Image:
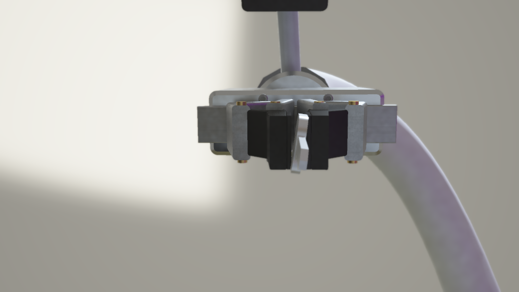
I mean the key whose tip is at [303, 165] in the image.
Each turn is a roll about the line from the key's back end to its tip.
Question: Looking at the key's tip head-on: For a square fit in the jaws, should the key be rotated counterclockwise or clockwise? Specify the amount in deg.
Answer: Counterclockwise, 8.3°
